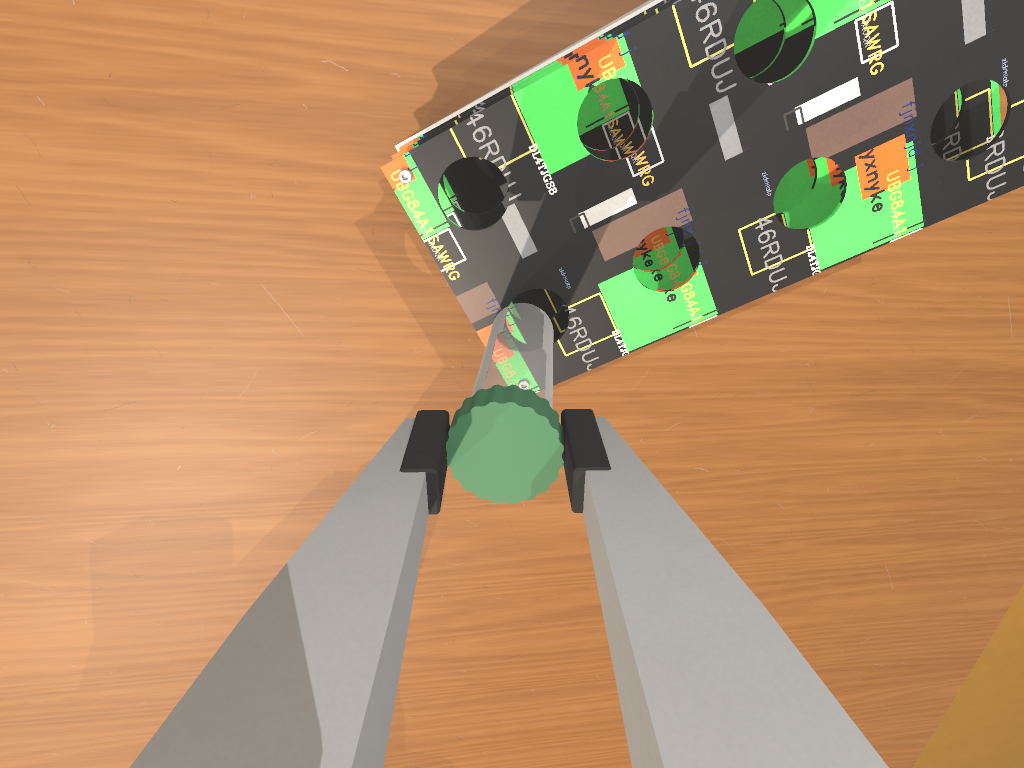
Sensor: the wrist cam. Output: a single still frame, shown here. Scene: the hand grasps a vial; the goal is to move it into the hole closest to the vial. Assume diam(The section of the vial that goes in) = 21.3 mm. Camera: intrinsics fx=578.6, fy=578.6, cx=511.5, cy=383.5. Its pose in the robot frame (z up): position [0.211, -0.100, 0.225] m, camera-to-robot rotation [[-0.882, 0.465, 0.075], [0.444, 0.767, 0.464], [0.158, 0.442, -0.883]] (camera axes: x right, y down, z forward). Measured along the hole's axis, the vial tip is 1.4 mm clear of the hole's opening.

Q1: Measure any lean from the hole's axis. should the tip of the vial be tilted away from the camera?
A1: no
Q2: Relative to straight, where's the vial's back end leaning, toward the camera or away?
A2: It's leaning toward the camera.
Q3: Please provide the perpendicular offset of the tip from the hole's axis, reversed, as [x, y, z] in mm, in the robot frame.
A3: [-6.4, -1.4, 1.0]
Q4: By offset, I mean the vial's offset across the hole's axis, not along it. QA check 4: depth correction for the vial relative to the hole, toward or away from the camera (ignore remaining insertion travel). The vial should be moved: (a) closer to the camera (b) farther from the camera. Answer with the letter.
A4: a
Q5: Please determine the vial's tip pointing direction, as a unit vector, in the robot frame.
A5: [-0.19, 0.12, -0.97]
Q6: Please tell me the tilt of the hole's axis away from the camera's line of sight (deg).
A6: 25
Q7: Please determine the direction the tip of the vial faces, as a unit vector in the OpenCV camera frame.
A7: [0.07, -0.42, 0.90]
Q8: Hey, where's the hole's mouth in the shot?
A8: (537, 318)
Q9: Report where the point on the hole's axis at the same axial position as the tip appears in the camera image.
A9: (537, 320)
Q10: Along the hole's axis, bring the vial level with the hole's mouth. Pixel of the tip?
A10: (522, 329)
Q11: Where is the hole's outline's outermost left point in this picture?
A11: (505, 322)
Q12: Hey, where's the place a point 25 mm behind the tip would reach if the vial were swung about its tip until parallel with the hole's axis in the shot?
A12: (525, 366)
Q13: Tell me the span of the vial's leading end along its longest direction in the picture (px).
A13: 55
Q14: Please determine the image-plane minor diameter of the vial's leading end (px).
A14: 52
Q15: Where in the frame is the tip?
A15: (522, 331)
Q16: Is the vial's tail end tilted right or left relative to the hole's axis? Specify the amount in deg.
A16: 4 deg left
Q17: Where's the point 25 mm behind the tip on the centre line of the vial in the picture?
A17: (518, 359)
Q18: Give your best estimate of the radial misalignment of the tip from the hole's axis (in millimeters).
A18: 6.7
